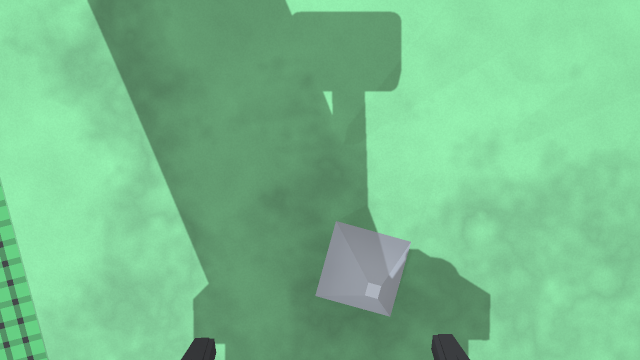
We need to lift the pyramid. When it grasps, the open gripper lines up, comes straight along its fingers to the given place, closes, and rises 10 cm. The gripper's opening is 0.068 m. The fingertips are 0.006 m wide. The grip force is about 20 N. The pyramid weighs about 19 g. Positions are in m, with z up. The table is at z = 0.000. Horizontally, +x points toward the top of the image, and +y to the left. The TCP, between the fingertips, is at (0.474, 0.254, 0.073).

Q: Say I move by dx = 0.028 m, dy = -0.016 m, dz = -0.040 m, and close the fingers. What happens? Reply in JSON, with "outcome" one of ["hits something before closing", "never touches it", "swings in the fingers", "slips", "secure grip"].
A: {"outcome": "never touches it"}

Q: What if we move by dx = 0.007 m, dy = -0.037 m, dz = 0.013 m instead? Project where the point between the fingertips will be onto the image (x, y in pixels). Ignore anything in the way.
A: (453, 336)

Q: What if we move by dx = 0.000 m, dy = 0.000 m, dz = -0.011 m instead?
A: (323, 331)
